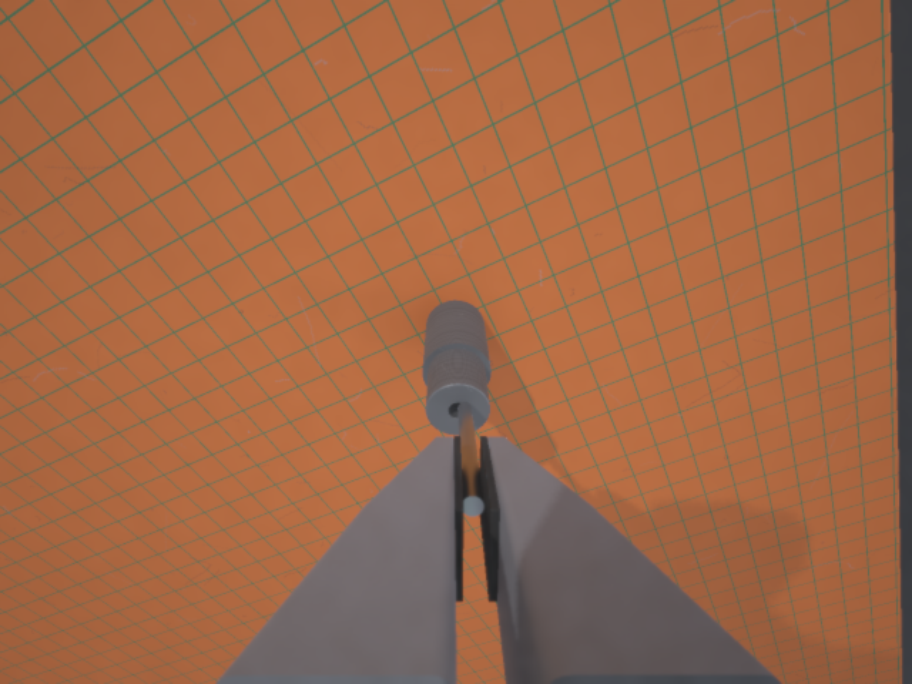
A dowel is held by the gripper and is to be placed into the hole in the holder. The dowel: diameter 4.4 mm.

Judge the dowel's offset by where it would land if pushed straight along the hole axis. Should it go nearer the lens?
No

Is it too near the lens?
Yes

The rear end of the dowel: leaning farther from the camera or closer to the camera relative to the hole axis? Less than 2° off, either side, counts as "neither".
closer
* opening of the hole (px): (457, 411)
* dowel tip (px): (464, 408)
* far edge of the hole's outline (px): (458, 418)
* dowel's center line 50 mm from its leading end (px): (471, 492)
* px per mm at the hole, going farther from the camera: 2.5
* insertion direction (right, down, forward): [-0.02, -0.50, 0.87]
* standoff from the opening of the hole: 2.1 mm
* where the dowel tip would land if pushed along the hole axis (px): (464, 404)
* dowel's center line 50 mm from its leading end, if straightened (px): (472, 550)
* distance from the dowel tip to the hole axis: 3.3 mm
